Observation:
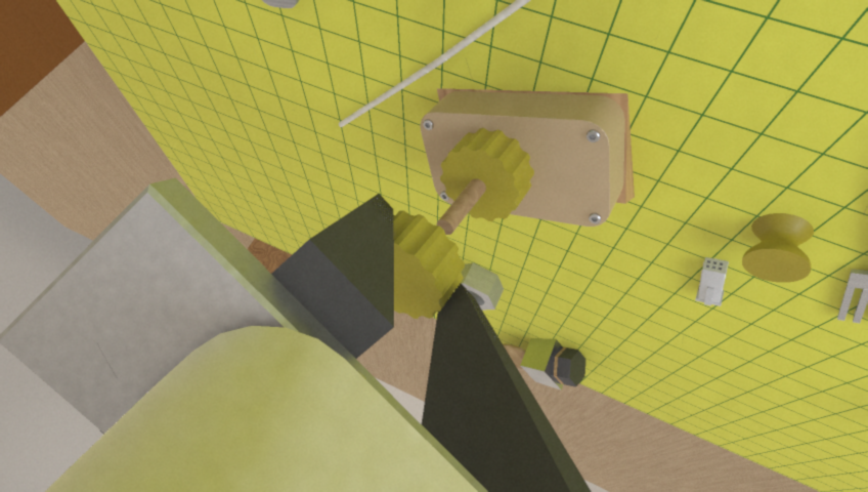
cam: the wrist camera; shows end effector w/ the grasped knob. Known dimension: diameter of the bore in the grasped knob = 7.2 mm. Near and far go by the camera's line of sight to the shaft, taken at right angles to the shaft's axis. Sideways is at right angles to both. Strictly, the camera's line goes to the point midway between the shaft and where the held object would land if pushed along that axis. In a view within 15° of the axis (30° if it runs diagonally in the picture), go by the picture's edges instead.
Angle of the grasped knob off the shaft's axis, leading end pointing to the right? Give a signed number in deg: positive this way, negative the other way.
1
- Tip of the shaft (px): (444, 227)
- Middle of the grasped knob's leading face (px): (420, 252)
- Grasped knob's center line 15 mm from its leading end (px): (396, 280)
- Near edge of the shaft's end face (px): (448, 222)
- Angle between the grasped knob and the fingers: 43°
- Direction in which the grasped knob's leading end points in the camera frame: [0.51, -0.61, 0.61]
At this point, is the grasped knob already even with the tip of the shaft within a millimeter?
No
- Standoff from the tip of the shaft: 15.5 mm
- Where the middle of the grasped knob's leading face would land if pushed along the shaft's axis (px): (442, 225)
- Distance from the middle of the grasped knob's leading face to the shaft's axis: 1.3 mm
